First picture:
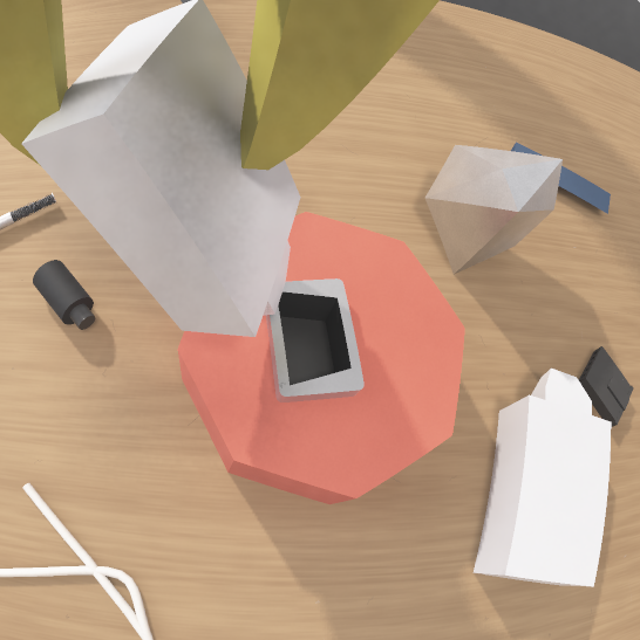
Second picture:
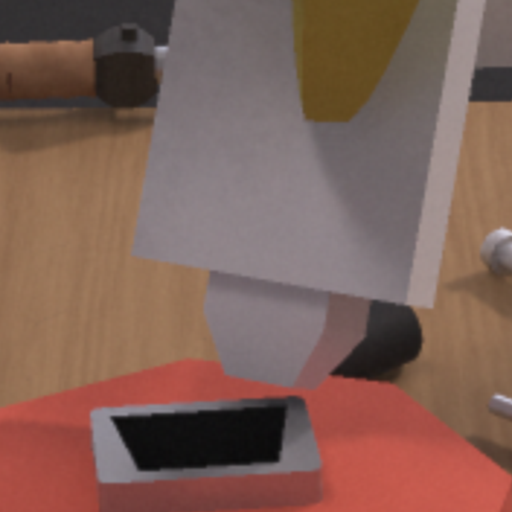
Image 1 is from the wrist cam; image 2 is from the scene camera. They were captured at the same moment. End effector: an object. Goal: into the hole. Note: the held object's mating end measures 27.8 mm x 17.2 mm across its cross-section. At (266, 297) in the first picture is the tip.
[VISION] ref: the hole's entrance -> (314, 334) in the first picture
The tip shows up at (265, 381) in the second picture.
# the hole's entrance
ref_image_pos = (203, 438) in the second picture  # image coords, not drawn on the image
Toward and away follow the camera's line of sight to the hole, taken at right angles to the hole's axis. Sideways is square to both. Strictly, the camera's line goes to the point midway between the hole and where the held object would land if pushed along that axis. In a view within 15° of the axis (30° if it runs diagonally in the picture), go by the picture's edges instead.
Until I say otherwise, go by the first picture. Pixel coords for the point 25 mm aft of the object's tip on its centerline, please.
(234, 241)
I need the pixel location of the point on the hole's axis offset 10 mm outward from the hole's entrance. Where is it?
(321, 319)
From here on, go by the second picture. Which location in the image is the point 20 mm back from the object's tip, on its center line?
(285, 267)
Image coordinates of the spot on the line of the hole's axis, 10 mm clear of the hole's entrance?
(202, 386)
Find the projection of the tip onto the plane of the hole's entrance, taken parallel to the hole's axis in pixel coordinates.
(265, 395)
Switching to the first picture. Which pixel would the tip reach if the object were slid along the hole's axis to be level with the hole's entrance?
(265, 301)
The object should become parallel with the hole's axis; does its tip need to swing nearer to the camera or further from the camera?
further
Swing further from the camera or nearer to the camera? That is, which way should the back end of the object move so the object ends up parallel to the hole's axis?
nearer
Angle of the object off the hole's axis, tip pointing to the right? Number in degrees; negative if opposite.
27
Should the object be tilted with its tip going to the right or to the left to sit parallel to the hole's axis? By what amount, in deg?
27° left
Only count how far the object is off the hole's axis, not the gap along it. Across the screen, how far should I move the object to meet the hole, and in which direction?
17.7 mm to the right
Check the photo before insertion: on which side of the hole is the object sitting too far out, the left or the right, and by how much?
The left, 17.7 mm
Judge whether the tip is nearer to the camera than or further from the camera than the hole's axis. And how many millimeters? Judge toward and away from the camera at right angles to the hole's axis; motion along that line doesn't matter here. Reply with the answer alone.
4.5 mm further
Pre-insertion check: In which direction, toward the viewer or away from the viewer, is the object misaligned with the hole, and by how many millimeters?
Away from the viewer, 4.5 mm
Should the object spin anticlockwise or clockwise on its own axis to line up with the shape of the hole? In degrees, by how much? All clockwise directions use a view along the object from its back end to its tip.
24° anticlockwise
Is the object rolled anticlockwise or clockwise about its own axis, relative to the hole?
clockwise
